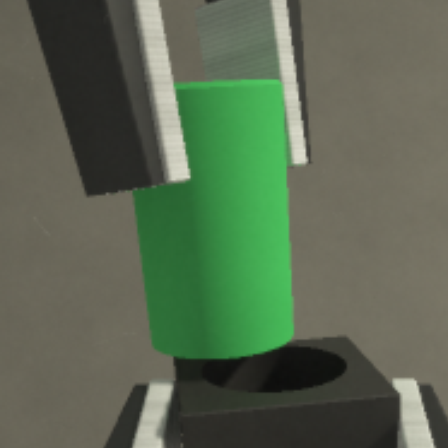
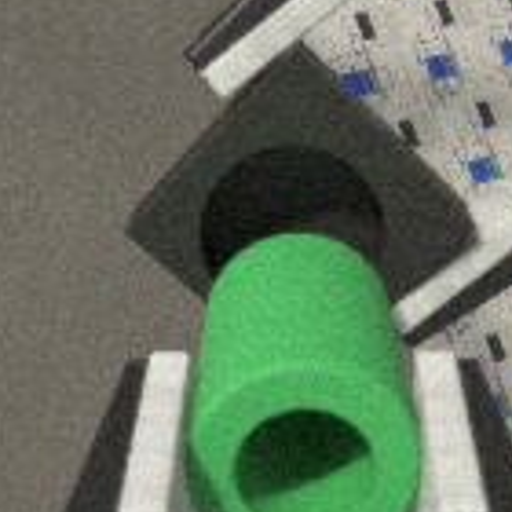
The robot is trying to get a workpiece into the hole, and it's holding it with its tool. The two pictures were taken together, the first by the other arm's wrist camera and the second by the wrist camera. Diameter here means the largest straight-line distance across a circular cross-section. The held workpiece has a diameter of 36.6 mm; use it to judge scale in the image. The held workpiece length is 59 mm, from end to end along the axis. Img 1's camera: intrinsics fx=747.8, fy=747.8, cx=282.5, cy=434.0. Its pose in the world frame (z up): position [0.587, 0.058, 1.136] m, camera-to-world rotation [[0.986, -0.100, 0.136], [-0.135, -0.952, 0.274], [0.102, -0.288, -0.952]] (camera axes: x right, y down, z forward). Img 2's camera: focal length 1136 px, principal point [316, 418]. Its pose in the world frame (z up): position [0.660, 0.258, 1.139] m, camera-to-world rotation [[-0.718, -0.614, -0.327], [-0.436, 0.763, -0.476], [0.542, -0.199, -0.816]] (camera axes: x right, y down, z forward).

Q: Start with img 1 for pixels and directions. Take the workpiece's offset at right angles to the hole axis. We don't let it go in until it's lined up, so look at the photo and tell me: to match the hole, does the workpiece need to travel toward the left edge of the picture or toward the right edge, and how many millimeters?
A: Toward the right edge, 13 mm
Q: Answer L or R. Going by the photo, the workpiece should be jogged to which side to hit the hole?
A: R
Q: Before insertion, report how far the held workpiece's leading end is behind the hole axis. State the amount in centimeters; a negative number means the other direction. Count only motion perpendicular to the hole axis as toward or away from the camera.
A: +0.9
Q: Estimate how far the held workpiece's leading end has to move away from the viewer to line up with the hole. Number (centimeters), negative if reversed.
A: -0.9
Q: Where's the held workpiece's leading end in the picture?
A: [222, 336]
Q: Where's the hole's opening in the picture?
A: [273, 367]
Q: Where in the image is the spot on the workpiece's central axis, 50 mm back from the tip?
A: [205, 128]
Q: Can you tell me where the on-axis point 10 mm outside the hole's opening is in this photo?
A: [272, 328]
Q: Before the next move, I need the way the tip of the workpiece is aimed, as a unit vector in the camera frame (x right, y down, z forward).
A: [0.05, 0.91, 0.41]
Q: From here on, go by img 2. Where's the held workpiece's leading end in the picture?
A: [298, 322]
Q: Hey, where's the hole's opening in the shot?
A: [292, 238]
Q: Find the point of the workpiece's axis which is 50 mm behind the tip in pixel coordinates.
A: [303, 443]
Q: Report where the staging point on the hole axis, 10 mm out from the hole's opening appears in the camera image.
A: [292, 254]
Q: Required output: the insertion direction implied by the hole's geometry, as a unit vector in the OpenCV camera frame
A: [-0.01, -0.46, 0.89]
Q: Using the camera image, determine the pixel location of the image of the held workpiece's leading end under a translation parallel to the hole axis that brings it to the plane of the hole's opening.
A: [298, 310]
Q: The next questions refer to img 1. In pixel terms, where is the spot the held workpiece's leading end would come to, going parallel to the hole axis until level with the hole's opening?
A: [224, 358]
